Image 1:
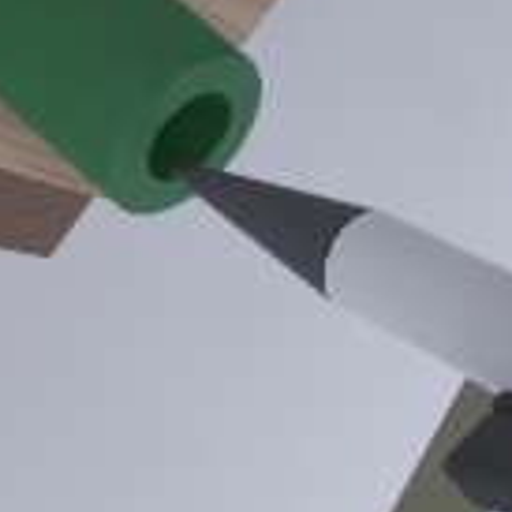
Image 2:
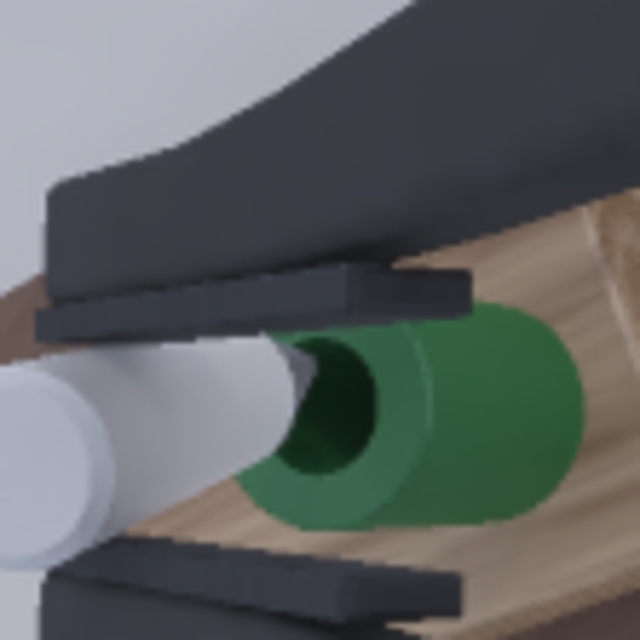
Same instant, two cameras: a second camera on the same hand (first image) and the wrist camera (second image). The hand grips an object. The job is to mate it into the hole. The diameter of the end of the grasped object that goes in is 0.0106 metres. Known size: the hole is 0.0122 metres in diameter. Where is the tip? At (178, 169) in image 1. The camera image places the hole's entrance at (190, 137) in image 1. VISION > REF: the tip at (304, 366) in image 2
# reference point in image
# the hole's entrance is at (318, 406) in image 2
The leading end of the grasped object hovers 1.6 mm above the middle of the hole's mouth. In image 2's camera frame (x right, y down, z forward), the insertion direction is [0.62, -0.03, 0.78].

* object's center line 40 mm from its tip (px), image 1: (450, 304)
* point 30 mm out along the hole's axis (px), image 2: (105, 397)
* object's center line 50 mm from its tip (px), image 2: (132, 428)
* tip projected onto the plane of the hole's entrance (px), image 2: (314, 367)
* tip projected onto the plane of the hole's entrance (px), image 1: (168, 160)

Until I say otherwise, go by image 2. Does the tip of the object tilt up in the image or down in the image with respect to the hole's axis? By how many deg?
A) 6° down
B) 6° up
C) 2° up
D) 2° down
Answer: B

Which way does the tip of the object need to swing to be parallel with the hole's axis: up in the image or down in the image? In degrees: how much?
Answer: down, 6°

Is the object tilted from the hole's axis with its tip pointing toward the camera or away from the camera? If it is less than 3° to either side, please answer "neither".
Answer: away

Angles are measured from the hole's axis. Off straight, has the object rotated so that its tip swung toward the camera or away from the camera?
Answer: Away from the camera

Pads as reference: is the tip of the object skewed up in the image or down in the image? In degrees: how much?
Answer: up, 7°

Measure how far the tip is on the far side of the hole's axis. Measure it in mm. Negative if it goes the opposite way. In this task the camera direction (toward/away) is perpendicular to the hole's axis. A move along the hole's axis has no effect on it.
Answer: 1

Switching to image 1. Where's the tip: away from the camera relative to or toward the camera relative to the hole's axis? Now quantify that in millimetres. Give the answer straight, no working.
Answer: 0 mm
